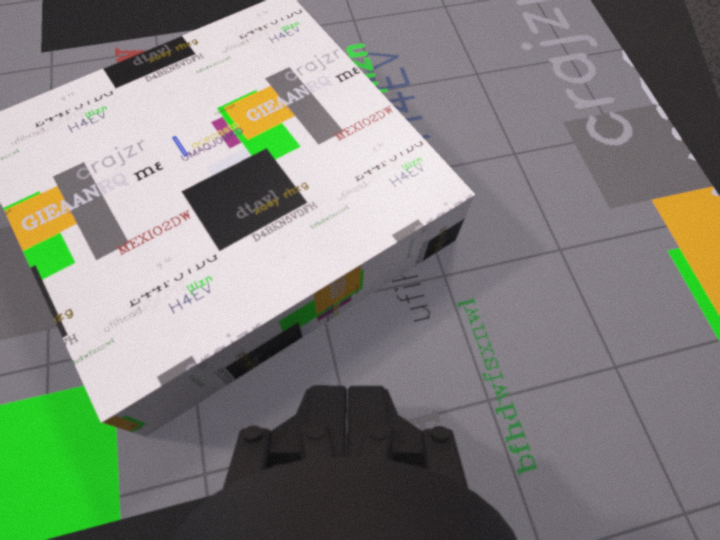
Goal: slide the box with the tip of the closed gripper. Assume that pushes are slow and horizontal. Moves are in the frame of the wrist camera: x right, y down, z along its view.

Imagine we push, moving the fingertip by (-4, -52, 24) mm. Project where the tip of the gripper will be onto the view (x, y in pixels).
(337, 243)

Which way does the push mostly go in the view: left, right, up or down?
up

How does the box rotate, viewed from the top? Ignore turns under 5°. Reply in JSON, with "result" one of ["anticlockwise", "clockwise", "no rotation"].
{"result": "anticlockwise"}
